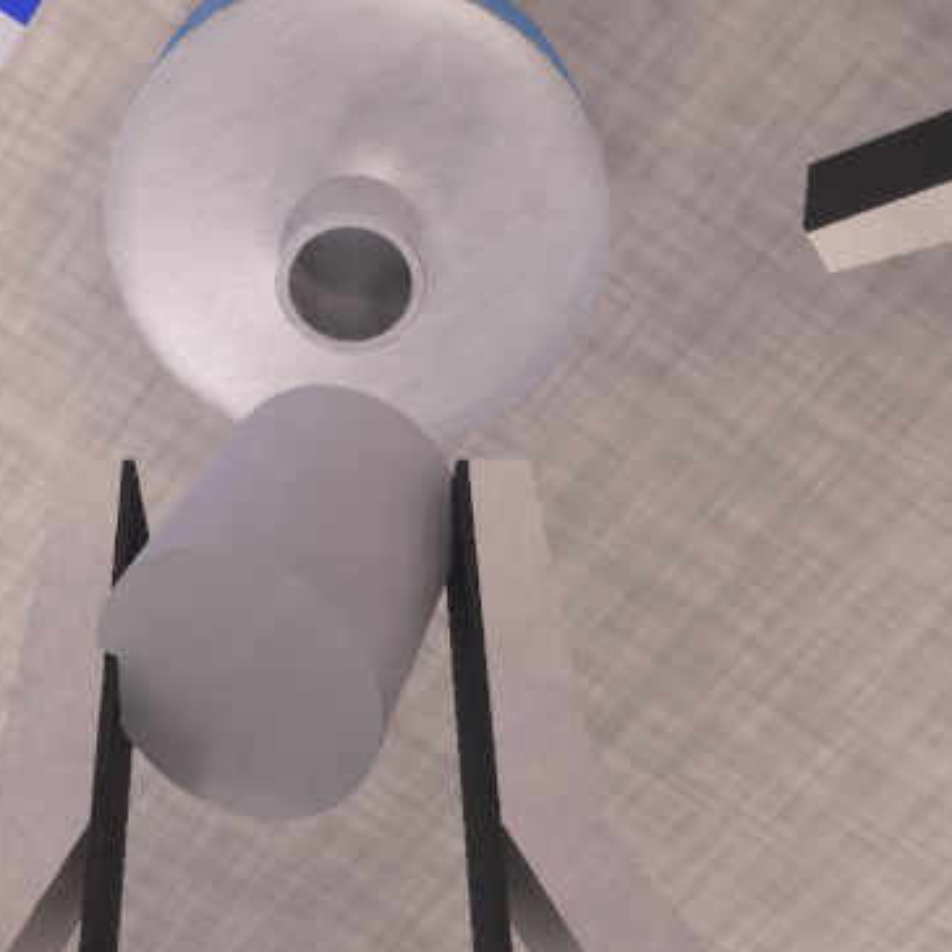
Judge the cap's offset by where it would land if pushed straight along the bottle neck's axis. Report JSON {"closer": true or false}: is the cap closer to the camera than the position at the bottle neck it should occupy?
{"closer": false}

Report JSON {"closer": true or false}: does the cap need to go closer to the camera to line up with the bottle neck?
{"closer": true}

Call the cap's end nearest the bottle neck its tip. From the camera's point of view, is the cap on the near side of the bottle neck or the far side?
The far side.

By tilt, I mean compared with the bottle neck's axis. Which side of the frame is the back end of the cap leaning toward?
Left

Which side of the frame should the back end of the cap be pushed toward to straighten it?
Right
